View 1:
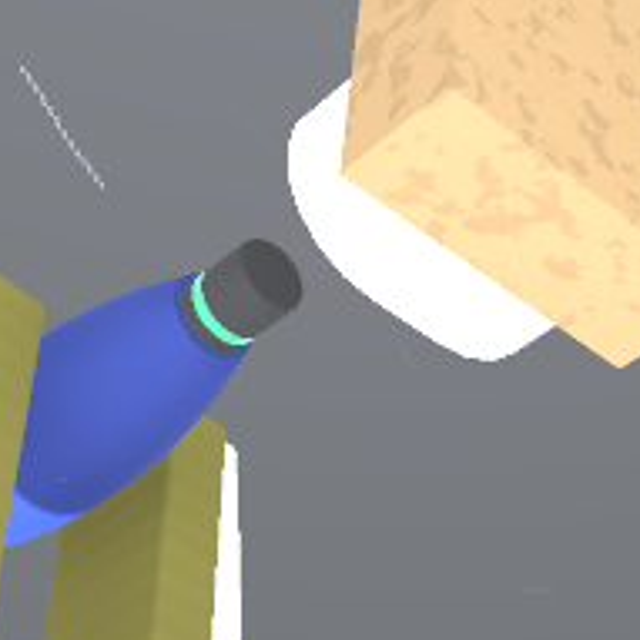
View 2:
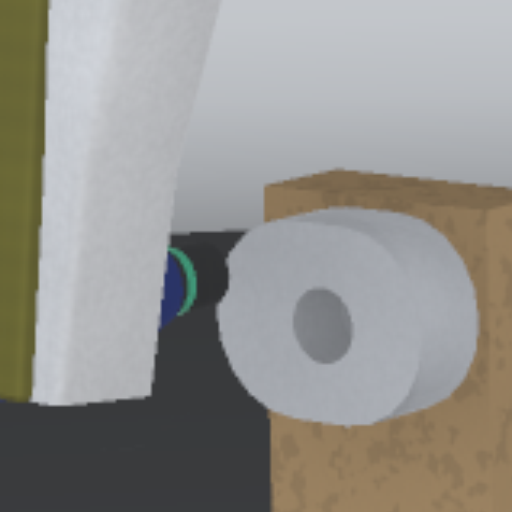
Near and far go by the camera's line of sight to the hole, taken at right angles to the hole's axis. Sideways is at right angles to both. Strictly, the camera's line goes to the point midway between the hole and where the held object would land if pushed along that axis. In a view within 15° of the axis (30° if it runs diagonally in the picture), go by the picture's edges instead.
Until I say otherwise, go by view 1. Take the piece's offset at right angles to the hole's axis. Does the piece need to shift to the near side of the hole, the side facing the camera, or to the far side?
far

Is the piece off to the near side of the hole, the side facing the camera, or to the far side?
near

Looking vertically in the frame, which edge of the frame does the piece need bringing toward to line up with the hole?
The bottom edge

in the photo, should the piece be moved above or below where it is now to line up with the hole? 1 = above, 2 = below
2

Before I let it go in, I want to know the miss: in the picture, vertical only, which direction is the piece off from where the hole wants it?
Up
